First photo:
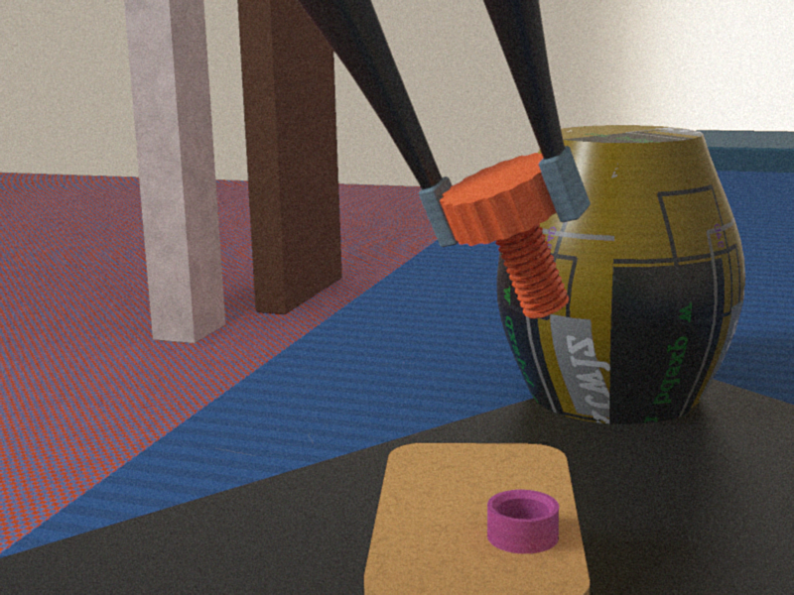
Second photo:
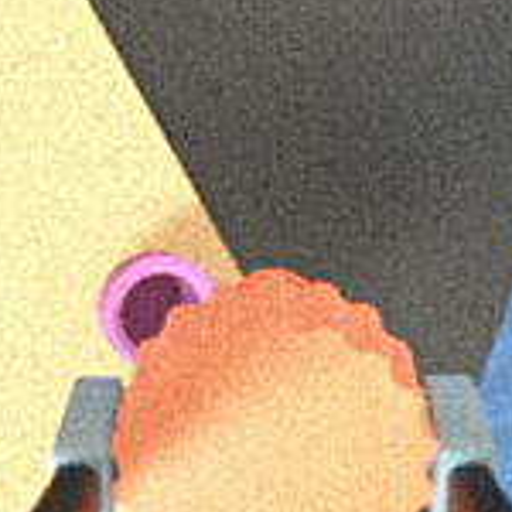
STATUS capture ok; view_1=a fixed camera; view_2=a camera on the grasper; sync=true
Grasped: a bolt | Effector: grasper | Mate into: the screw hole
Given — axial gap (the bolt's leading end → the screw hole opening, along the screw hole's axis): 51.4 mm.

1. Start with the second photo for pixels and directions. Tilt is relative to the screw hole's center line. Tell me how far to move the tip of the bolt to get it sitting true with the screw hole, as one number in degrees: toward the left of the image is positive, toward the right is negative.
15°
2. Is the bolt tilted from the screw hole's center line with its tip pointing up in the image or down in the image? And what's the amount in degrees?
Up, 15°
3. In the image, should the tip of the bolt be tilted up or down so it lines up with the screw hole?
down
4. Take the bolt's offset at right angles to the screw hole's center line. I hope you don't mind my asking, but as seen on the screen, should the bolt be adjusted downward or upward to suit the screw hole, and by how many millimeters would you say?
Downward, 7 mm
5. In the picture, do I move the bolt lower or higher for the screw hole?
Move it lower in the picture.
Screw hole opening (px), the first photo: [523, 504]
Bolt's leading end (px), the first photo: [547, 307]
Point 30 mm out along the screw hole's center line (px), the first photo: [524, 394]
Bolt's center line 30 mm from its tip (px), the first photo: [504, 198]
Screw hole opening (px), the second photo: [164, 315]
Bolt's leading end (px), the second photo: [273, 316]
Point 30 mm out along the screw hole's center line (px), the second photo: [208, 345]
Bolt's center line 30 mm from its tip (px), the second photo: [273, 442]
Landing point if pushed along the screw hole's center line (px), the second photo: [180, 272]
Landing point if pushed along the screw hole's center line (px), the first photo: [544, 497]
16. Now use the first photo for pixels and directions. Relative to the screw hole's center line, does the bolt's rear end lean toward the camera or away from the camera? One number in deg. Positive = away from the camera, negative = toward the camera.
-7
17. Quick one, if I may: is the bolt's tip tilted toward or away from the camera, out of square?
Away
